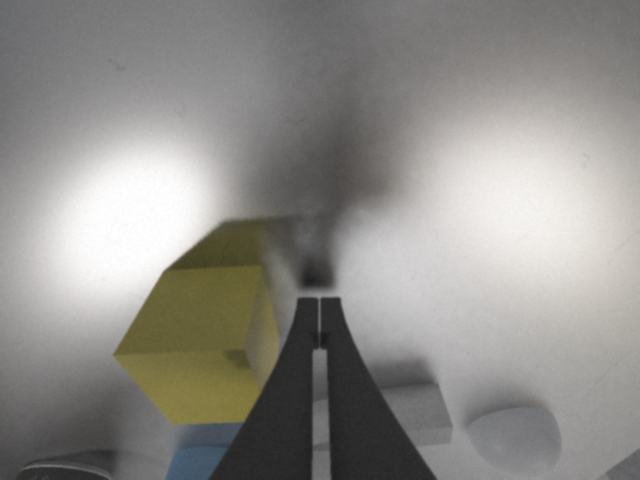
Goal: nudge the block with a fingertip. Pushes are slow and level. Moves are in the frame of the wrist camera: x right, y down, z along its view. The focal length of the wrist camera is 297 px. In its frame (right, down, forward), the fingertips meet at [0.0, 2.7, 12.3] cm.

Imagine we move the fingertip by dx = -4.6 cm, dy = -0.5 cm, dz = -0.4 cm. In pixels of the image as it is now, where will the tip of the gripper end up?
[205, 296]

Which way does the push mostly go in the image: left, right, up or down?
left

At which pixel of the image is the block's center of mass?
[216, 345]

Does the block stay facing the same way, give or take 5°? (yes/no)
no

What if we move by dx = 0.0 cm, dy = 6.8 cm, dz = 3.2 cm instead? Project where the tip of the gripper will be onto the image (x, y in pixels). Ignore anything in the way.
[319, 422]

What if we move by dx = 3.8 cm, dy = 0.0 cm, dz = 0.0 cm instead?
[411, 305]
